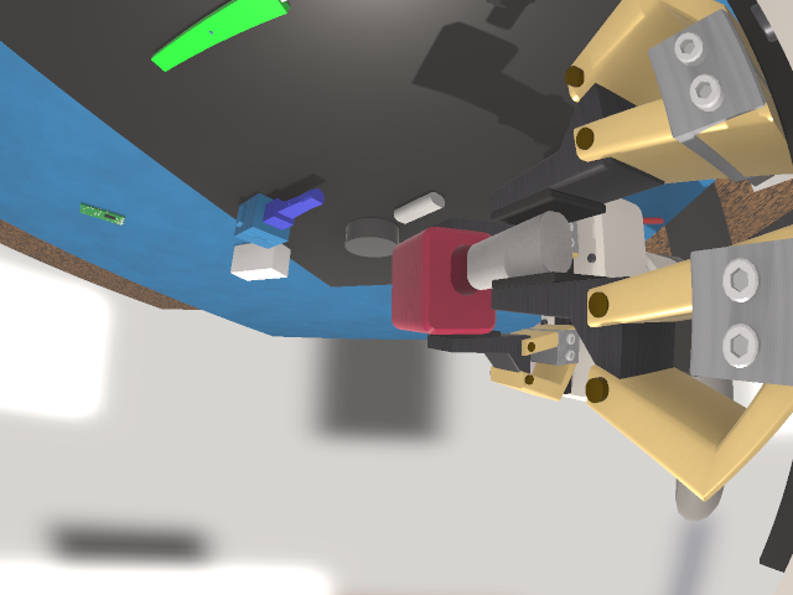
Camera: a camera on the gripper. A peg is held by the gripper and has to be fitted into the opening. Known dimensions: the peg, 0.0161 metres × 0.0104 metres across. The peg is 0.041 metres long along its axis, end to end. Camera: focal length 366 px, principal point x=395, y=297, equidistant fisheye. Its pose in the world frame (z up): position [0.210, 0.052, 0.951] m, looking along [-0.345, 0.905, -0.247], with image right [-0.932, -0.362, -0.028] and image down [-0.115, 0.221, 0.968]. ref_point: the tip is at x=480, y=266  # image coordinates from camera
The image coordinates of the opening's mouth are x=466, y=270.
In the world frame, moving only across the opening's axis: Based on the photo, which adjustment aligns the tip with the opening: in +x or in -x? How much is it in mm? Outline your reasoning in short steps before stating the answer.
Move down in the image ≈ 0.2 mm, along [-0.32, 0.17, 0.93]
Move away from the camera ≈ -1.8 mm, along [-0.95, -0.10, -0.31]
x: 0.2 × -0.32 + -1.8 × -0.95 = 1.6 mm
So: +x, 1.6 mm
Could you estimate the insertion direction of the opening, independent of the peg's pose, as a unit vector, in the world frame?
[-0.04, 0.98, -0.19]
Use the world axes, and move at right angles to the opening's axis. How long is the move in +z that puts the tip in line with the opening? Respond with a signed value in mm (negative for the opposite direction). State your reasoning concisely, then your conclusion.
Move down in the image ≈ 0.2 mm, along [-0.32, 0.17, 0.93]
Move away from the camera ≈ -1.8 mm, along [-0.95, -0.10, -0.31]
z: 0.2 × 0.93 + -1.8 × -0.31 = 0.7 mm
So: 0.7
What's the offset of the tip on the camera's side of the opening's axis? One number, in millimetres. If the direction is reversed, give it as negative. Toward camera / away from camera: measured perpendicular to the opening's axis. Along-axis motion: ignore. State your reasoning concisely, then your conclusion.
Tip at x=480, y=266, opening at x=466, y=270
Gap along the axis ≈ 7.0 mm
Pushed straight in, it lands at x=470, y=268
Its miss has a component of 4.2 px away from the camera
Scale that way ≈ 2.41 px/mm
Offset = 4.2 / 2.41 = 1.7 mm
So: -1.7
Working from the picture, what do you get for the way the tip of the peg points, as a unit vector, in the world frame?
[-0.10, 0.98, -0.16]
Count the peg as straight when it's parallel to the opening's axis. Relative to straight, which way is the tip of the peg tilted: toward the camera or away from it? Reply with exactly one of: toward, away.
away
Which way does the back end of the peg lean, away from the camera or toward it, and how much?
Toward the camera, 3 degrees.
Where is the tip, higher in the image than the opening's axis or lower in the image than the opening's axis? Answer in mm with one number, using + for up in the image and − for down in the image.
0.2
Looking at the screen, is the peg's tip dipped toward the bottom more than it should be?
Yes
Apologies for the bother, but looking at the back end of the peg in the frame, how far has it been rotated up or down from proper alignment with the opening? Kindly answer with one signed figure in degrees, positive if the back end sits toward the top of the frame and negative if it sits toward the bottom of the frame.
+3°
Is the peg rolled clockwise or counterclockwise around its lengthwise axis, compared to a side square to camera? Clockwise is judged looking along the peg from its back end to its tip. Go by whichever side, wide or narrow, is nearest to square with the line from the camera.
Clockwise
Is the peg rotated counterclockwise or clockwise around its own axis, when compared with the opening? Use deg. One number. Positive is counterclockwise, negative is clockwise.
-2
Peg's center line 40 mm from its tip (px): x=554, y=242
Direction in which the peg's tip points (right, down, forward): [-0.26, 0.07, 0.96]
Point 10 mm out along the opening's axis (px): x=481, y=266
